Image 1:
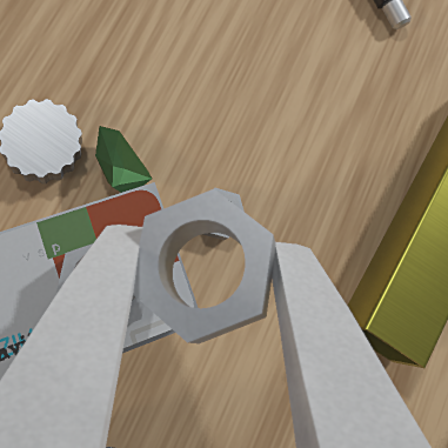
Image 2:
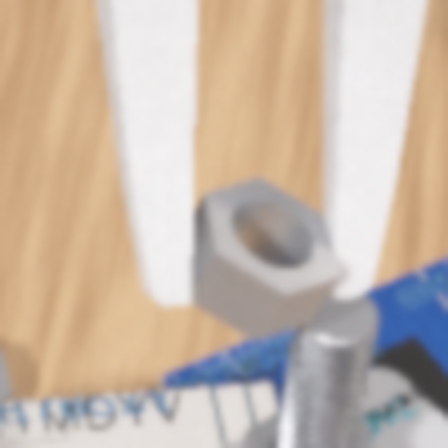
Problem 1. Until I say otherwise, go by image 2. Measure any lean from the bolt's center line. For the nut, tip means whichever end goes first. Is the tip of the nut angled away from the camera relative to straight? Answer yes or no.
no
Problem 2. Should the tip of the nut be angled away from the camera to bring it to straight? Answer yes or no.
yes
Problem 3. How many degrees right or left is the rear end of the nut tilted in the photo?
19° right.
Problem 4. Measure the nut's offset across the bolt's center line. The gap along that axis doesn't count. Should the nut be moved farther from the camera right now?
Yes
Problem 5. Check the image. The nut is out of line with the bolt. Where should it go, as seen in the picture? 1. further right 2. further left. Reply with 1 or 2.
1
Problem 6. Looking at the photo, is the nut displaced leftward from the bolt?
Yes
